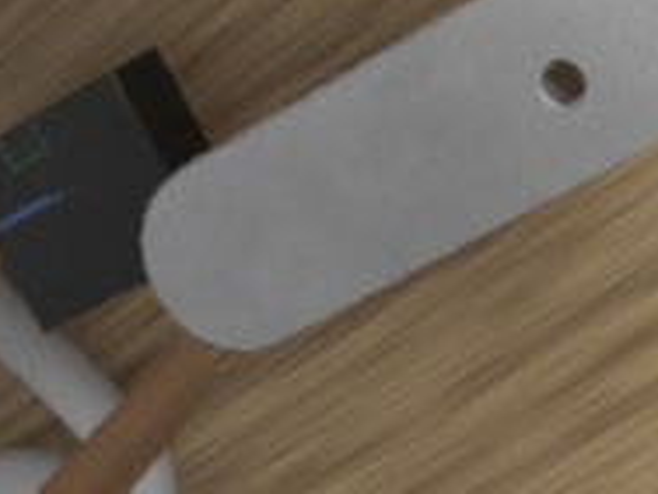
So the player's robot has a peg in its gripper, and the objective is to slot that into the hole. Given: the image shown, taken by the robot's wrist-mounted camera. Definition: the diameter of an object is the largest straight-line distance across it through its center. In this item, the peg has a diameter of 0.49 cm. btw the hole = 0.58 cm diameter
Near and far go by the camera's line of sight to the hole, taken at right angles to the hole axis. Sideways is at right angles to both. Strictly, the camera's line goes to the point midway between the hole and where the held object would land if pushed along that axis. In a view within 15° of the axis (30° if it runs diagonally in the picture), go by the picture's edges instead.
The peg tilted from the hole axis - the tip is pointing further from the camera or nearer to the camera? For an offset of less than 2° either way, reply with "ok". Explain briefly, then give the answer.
If it were straight, the peg would be seen about 55° from end-on
It's seen about 46° from end-on
Its tail end leans 55 - 46 = 9° nearer to the camera, so its tip points further from the camera
So: Further
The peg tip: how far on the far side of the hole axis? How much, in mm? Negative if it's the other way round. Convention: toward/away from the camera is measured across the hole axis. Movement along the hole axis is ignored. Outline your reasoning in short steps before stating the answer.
Tip at (191, 369), hole at (561, 84)
Gap along the axis ≈ 44.0 mm
Pushed straight in, it lands at (477, 78)
Its miss has a component of 54.1 px further from the camera
Scale that way ≈ 7.14 px/mm
Offset = 54.1 / 7.14 = 7.6 mm
So: 7.6
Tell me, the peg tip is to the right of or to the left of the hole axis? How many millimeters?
Left, 8.5 mm
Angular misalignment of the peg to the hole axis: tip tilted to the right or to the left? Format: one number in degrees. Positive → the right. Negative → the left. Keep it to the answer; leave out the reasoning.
-4
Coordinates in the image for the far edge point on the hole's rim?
(547, 100)
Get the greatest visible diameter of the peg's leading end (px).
48 px
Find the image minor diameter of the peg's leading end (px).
47 px
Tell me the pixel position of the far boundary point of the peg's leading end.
(175, 387)
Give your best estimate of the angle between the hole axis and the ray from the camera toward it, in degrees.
37°
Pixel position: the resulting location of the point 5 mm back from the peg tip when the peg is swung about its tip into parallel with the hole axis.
(136, 426)
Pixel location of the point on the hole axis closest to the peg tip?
(321, 385)
